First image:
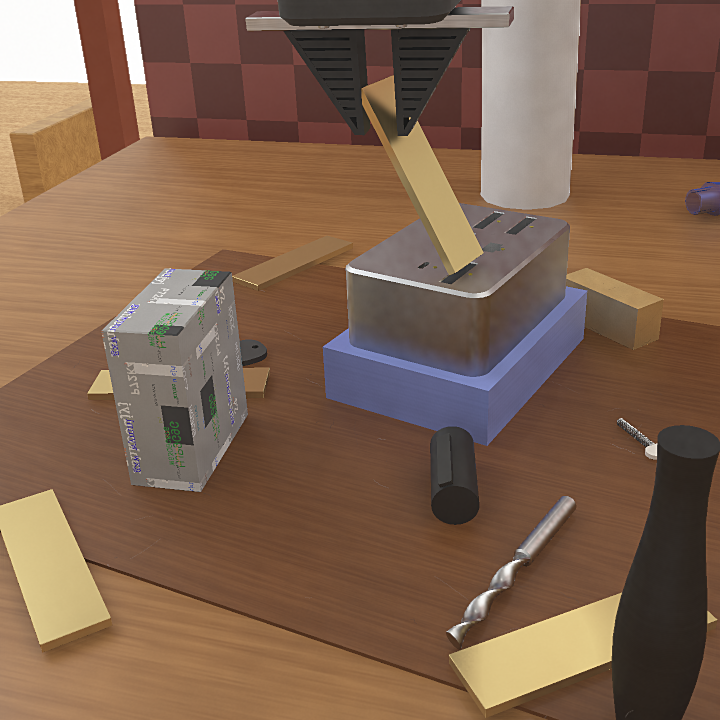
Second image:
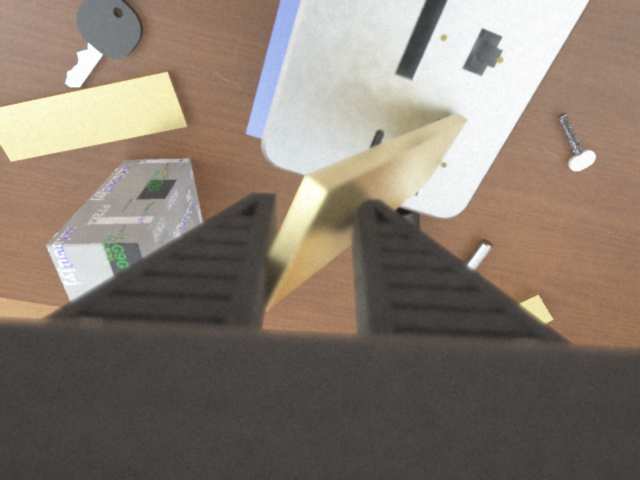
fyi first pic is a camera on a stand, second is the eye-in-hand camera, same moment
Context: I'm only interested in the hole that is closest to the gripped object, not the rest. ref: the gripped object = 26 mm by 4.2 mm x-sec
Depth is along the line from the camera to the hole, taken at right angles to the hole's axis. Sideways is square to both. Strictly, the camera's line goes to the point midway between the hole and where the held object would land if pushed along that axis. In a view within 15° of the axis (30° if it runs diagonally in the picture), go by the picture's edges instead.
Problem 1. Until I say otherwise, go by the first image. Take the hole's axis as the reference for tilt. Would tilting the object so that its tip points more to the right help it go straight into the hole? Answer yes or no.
no

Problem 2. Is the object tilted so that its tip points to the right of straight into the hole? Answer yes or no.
yes

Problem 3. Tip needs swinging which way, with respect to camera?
Away from the camera.

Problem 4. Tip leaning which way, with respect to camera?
Toward the camera.

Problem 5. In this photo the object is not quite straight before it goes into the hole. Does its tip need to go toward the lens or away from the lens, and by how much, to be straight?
Away from the lens, 15°

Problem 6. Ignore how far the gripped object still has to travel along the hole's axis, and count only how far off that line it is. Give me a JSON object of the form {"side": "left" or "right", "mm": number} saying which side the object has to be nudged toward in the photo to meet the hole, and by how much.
{"side": "left", "mm": 3.7}

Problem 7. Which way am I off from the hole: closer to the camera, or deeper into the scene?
Deeper into the scene.
